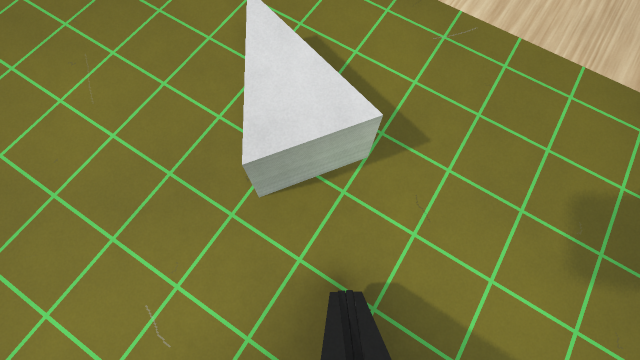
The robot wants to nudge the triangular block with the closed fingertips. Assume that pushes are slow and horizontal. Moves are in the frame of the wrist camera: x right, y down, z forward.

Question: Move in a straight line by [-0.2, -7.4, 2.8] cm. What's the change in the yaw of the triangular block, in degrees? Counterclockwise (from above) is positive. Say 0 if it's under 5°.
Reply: 32

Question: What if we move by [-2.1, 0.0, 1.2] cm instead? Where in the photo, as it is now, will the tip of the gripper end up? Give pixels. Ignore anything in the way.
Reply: [285, 289]

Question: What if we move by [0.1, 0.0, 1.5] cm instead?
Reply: [344, 286]
